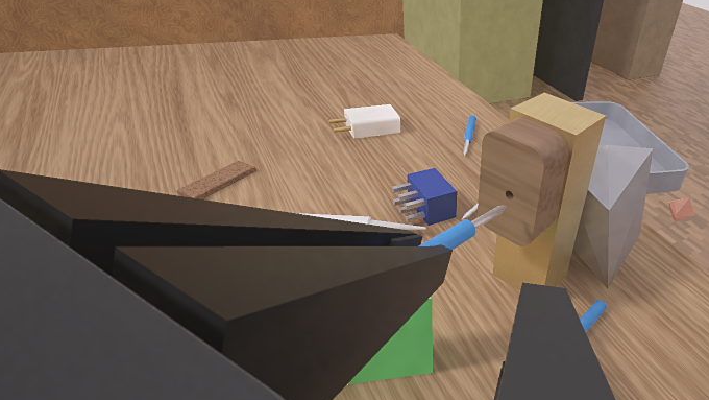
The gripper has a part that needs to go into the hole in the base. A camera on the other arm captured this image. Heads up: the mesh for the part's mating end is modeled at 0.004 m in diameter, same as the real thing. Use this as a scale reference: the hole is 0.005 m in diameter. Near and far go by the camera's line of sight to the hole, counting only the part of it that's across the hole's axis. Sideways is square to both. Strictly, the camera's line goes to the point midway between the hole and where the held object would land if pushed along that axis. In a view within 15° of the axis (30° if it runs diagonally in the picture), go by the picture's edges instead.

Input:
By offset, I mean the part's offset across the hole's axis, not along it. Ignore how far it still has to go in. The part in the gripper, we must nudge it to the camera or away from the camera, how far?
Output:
Away from the camera, 2.3 mm.

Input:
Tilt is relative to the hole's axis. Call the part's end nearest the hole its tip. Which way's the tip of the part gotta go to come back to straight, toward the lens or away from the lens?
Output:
Toward

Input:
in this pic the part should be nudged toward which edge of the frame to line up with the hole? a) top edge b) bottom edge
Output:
a

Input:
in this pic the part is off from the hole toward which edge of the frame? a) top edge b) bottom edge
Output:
b

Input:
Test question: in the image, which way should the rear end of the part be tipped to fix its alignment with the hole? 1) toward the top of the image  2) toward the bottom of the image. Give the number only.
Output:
2

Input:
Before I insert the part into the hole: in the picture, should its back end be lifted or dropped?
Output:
Dropped
